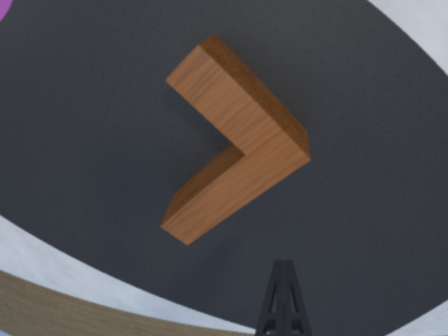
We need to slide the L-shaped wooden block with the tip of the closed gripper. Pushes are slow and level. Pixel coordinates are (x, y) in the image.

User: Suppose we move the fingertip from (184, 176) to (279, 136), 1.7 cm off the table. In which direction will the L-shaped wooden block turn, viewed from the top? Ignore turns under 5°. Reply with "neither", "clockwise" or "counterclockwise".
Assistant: neither
